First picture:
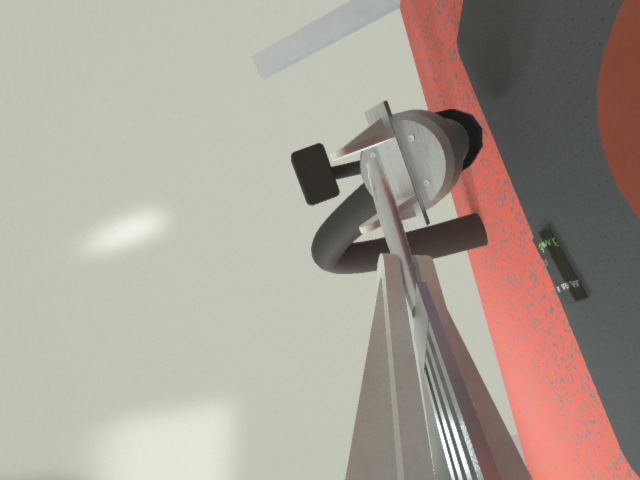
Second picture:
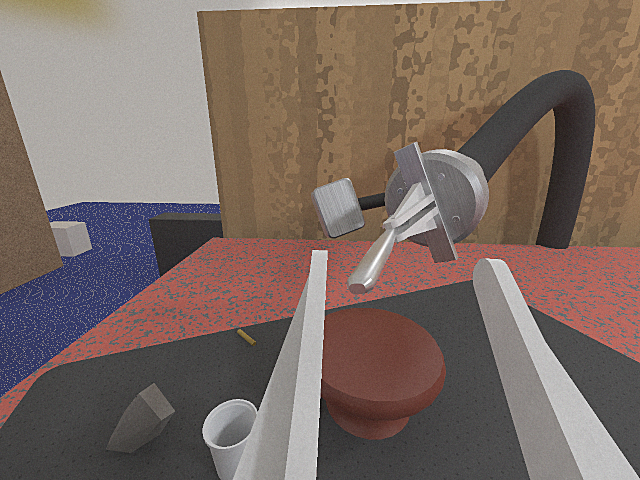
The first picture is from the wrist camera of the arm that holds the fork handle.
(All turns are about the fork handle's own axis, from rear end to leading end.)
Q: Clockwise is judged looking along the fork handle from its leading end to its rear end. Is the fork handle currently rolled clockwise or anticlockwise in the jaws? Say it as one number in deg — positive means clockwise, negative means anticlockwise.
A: 10
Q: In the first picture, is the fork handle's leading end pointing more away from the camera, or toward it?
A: away
